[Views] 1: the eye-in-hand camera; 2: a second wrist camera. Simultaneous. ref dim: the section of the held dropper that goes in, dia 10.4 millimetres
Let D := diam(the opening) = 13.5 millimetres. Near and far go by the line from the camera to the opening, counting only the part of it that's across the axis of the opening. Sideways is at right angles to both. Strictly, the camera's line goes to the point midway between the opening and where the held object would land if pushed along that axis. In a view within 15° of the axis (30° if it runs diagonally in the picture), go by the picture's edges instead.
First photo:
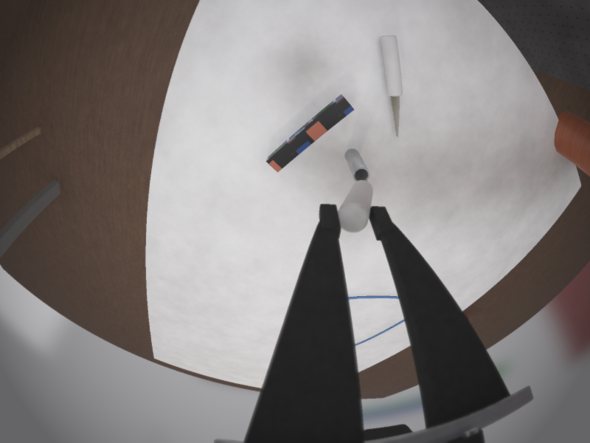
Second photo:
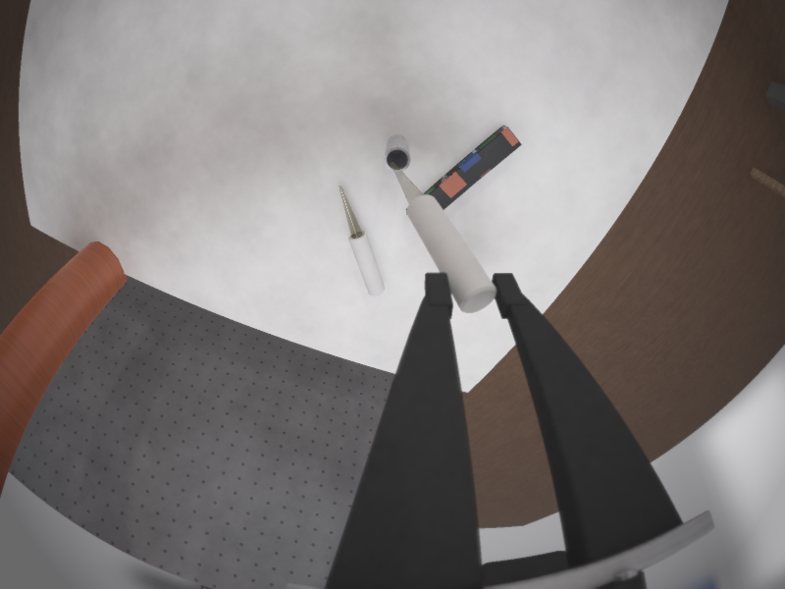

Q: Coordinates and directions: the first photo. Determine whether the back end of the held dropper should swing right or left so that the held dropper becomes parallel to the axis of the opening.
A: right
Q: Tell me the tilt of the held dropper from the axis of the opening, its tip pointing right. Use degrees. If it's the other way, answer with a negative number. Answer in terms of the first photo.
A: 8
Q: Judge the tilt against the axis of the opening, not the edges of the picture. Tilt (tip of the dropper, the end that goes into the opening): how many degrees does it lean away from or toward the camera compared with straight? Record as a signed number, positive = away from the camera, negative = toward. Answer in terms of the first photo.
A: 24°
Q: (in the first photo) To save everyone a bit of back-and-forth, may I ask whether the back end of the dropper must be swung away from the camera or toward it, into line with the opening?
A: Away
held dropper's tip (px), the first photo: (366, 179)
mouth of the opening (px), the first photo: (361, 175)
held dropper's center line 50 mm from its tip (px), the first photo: (361, 191)
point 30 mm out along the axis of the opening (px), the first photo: (368, 191)
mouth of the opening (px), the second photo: (397, 159)
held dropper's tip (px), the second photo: (392, 163)
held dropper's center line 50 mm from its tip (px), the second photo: (424, 211)
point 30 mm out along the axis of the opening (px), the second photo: (396, 173)
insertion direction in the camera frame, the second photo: [0.03, -0.59, 0.80]
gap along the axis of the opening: 7.9 mm
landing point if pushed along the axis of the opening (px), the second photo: (392, 160)
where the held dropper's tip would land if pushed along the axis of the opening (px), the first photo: (364, 175)
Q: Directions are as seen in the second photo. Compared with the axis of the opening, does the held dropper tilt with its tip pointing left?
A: yes
